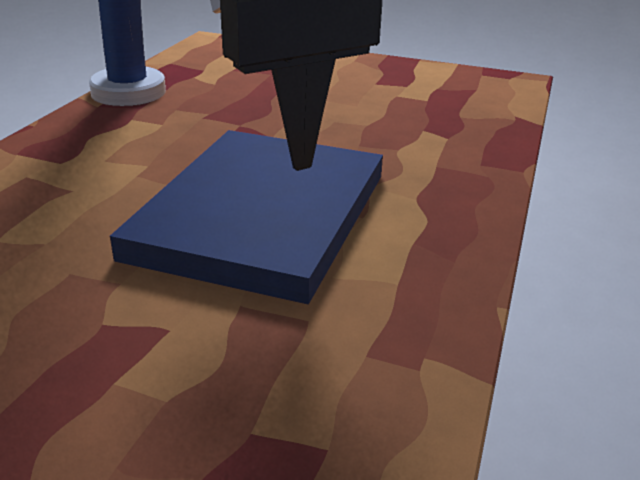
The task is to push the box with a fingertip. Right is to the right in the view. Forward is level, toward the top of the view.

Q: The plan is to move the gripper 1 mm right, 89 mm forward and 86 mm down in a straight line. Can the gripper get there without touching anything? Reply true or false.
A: false
